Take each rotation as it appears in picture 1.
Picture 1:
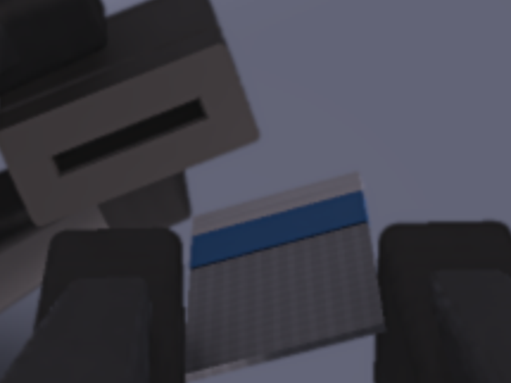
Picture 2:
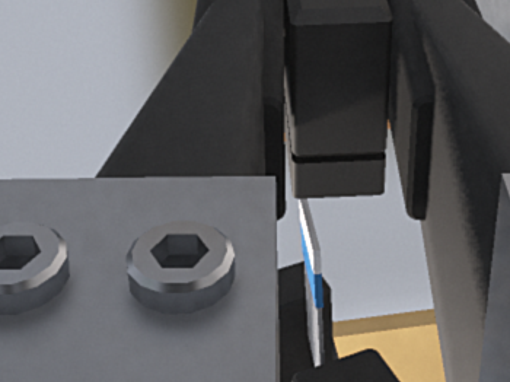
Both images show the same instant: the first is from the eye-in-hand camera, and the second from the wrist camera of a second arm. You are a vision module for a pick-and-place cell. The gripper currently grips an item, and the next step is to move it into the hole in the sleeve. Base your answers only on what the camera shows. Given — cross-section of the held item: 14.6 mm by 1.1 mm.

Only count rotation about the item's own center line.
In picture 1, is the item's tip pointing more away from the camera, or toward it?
Away
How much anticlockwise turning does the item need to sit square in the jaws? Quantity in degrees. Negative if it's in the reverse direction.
-16
